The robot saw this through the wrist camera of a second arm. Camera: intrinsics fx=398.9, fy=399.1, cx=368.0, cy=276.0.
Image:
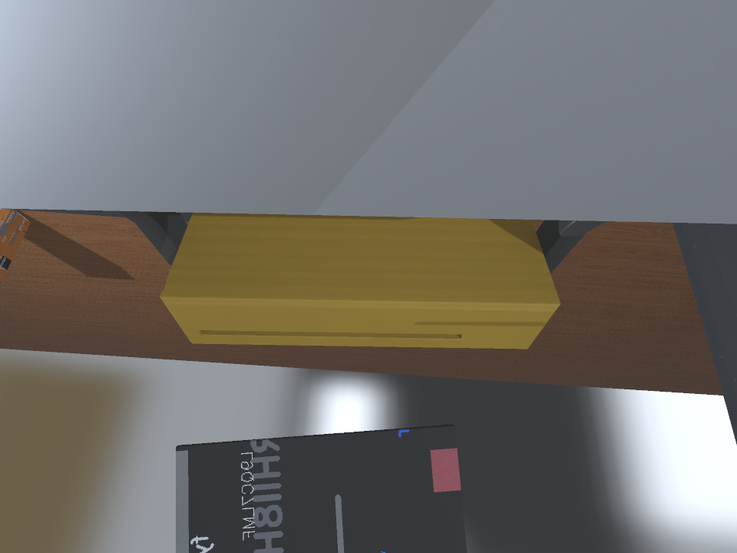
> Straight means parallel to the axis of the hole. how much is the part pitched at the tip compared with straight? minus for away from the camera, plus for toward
+29.1°

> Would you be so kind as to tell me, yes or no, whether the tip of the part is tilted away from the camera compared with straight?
No

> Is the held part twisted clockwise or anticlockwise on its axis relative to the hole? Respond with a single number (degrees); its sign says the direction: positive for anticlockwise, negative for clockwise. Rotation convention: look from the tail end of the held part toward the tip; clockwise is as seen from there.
1.7

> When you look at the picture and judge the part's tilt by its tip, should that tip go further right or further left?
The tip should go further right.

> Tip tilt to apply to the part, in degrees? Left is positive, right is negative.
-7.5°

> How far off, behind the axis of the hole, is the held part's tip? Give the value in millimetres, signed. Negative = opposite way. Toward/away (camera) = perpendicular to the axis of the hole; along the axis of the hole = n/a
6.4

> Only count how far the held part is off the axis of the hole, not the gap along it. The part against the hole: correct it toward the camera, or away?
toward the camera
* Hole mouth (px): (332, 335)
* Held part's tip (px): (316, 434)
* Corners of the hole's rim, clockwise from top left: (200, 330), (461, 335), (459, 339), (203, 335)
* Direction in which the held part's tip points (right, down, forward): [-0.07, -0.99, 0.14]
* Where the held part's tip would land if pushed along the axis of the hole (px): (323, 349)
